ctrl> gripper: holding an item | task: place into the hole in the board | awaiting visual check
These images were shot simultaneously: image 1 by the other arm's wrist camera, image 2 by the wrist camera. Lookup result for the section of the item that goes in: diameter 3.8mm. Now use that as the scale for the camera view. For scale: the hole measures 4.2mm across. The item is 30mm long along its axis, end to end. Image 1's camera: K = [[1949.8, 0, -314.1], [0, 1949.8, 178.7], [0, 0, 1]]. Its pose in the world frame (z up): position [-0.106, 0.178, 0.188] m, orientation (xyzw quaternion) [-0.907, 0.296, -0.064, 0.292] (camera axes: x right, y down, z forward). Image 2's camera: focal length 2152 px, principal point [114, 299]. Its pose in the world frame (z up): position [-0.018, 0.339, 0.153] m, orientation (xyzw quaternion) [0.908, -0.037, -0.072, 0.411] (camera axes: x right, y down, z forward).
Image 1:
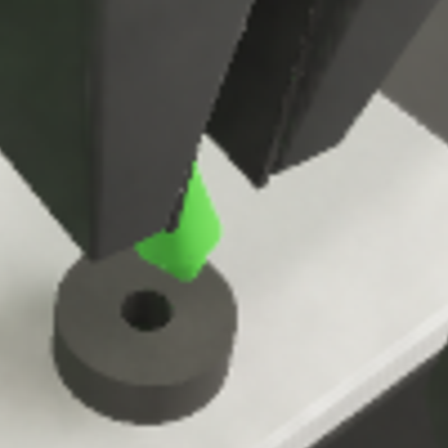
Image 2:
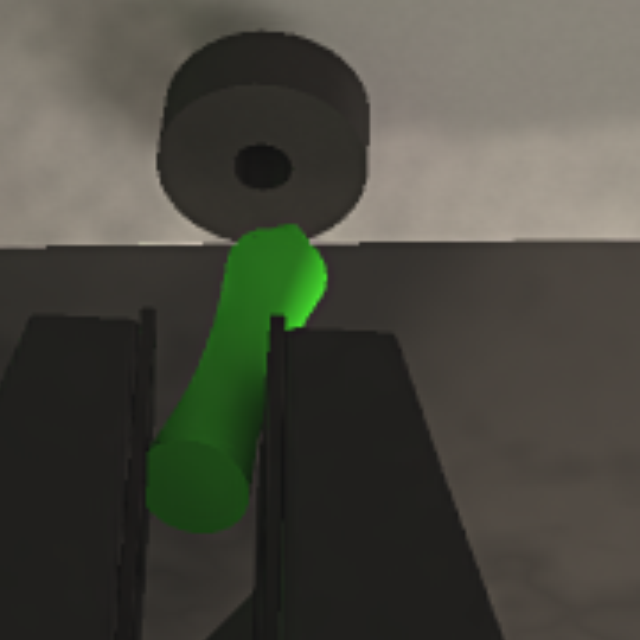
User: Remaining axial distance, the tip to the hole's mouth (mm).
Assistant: 5.1 mm
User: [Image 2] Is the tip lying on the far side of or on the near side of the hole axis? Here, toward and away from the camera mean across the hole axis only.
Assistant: far side
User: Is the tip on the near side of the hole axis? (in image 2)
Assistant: no
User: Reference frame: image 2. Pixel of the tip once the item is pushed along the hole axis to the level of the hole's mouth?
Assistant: [295, 186]
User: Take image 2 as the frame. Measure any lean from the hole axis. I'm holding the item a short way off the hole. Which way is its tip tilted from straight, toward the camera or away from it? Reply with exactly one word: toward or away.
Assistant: away
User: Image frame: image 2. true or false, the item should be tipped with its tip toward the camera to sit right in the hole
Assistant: true
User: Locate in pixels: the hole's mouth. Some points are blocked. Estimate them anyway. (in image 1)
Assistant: [145, 309]
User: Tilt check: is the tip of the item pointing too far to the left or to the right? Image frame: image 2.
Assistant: right
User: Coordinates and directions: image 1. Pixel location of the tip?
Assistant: [186, 273]
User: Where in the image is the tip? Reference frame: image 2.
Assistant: [291, 233]
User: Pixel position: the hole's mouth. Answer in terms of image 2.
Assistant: [261, 167]
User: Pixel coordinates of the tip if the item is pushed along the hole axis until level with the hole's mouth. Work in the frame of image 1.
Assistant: [181, 309]
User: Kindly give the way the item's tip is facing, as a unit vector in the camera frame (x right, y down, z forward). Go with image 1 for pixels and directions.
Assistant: [0.32, 0.65, 0.68]
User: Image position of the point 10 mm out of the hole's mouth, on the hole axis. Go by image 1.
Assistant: [155, 238]
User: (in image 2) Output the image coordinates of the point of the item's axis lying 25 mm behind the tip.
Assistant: [209, 442]
